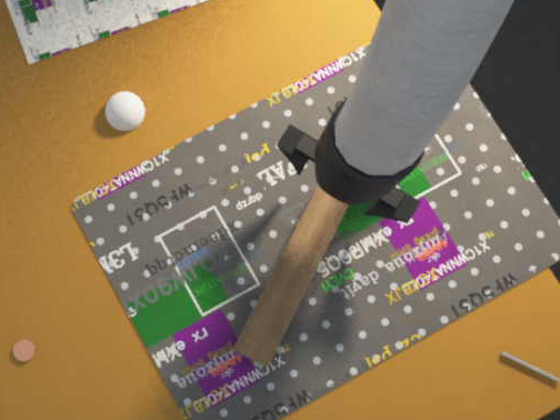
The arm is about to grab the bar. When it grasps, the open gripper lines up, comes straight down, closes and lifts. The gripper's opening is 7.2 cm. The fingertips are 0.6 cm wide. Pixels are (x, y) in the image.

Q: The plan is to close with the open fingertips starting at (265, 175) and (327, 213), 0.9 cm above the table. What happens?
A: A finger hits the bar on the way in.
